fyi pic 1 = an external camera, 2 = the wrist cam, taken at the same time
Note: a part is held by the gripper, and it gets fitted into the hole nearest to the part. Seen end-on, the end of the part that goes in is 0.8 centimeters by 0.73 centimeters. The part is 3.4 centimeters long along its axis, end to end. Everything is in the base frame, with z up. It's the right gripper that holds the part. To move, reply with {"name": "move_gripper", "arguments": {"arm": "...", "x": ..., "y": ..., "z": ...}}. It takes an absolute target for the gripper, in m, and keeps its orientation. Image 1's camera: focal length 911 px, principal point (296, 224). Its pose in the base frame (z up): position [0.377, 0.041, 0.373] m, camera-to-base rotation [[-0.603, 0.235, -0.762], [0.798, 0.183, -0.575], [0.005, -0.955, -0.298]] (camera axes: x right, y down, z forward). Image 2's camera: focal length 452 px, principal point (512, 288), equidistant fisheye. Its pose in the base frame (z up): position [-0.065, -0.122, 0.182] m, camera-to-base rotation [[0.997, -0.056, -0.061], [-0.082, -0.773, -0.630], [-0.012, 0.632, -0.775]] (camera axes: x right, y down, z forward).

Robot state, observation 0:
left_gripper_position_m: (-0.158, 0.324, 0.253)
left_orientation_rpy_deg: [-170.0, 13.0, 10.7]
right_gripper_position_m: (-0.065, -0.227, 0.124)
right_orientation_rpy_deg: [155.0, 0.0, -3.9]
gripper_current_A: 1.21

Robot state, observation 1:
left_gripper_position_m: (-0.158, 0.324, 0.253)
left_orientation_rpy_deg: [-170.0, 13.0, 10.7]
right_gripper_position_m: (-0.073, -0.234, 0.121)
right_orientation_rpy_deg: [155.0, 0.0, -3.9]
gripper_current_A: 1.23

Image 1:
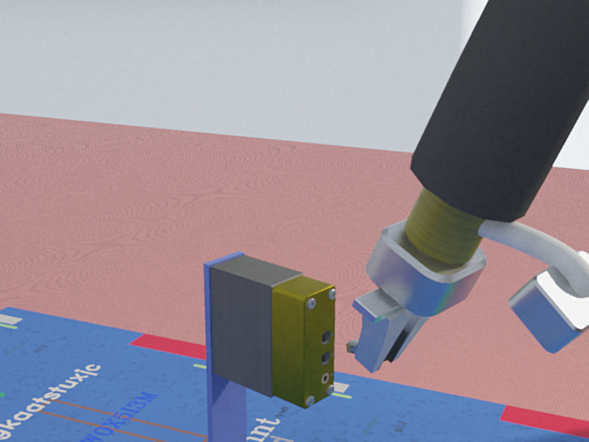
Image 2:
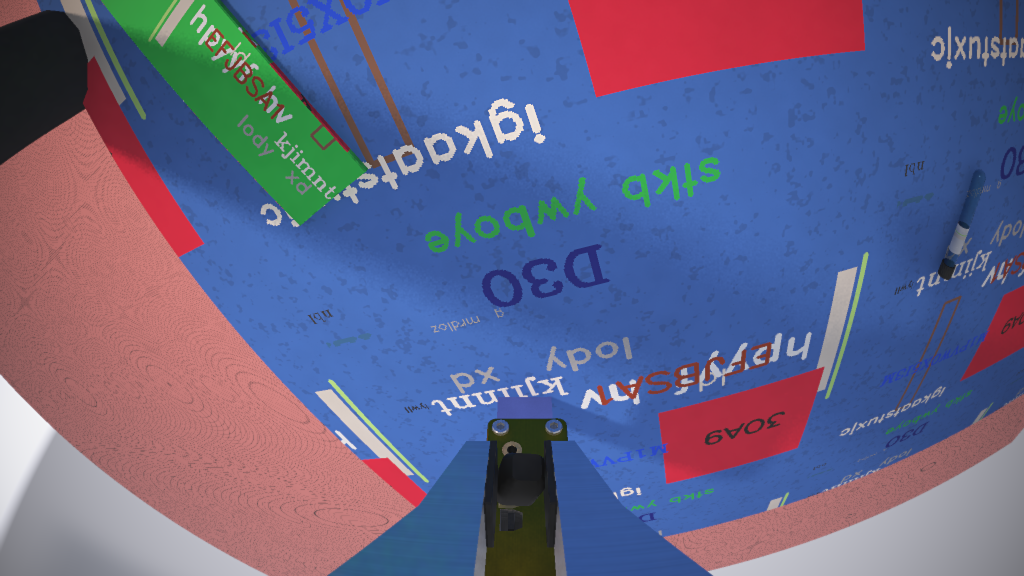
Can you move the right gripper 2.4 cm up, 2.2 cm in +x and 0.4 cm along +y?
{"name": "move_gripper", "arguments": {"arm": "right", "x": -0.051, "y": -0.230, "z": 0.145}}
